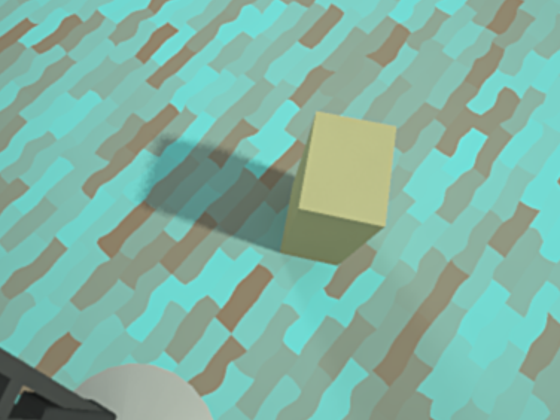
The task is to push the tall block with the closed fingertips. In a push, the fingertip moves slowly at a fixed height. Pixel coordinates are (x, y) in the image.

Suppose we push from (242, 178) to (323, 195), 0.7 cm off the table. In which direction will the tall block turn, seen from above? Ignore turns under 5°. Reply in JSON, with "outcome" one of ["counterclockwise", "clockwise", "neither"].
{"outcome": "clockwise"}

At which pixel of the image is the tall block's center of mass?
(328, 200)

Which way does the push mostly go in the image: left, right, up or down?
right
